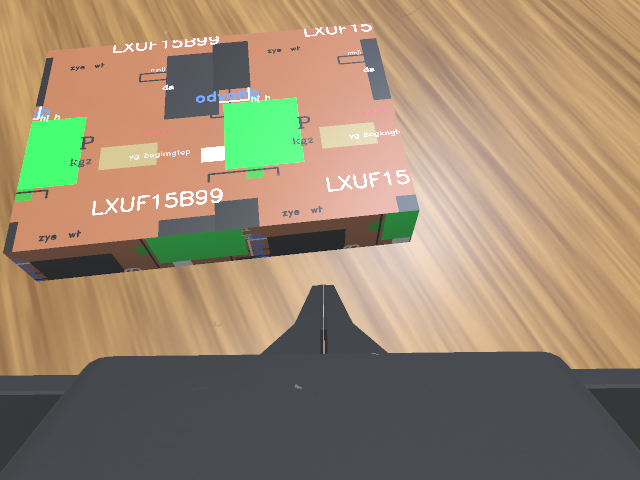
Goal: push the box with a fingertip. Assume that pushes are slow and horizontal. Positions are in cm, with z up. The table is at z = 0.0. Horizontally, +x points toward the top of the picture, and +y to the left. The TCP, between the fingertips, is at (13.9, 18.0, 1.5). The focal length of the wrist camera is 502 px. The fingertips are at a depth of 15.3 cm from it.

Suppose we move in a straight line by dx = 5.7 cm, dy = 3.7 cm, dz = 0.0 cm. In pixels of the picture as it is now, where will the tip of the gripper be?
(221, 152)

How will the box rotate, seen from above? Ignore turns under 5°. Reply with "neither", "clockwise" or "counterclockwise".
neither

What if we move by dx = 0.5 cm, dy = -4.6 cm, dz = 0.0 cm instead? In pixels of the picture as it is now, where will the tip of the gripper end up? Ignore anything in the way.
(473, 281)

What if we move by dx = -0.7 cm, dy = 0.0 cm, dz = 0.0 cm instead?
(323, 320)
